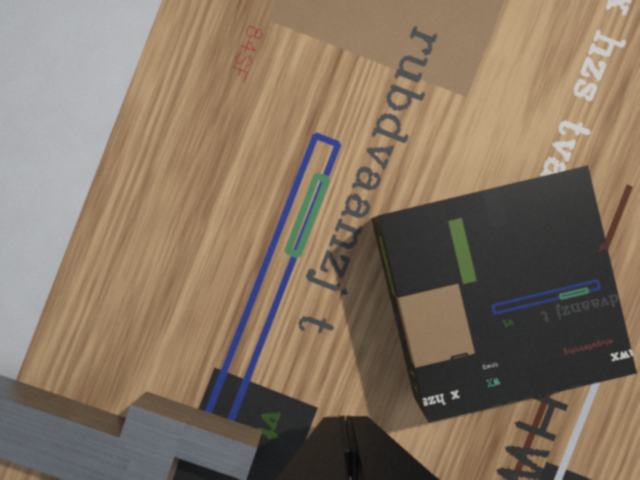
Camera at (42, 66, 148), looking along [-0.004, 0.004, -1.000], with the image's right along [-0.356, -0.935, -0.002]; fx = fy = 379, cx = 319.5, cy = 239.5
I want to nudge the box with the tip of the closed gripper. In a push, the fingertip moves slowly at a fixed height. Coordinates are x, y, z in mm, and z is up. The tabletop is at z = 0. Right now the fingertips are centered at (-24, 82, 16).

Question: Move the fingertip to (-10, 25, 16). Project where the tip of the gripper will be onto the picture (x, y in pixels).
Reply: (483, 335)

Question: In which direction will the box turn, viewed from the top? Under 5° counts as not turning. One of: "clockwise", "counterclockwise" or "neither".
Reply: counterclockwise

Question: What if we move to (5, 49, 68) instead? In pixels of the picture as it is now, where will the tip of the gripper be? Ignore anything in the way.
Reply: (460, 371)
